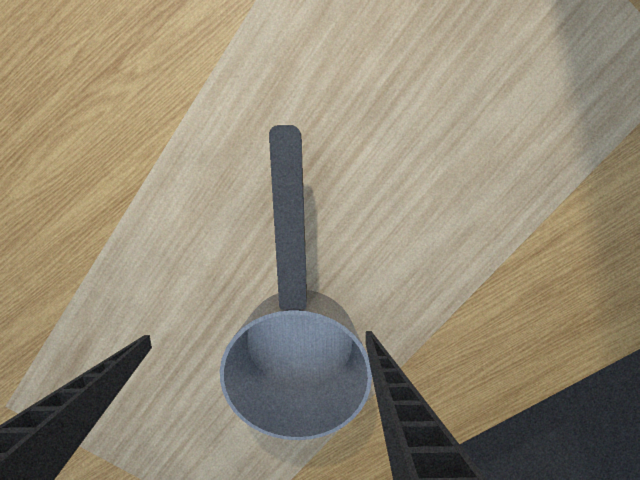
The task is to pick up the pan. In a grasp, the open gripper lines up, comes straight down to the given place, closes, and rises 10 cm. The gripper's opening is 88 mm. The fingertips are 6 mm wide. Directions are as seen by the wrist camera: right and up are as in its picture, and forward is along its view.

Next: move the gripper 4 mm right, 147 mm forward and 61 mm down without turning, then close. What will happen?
The fingers miss it, and close on air.

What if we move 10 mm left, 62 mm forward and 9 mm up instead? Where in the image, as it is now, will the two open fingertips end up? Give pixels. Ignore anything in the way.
[189, 292] and [334, 290]

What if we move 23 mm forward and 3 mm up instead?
[176, 320] and [358, 317]

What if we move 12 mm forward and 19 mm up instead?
[164, 291] and [361, 287]

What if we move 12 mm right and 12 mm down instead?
[180, 370] and [395, 366]

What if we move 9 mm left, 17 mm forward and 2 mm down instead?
[151, 334] and [341, 331]

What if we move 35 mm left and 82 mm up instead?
[66, 140] and [280, 135]

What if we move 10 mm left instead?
[126, 341] and [341, 337]
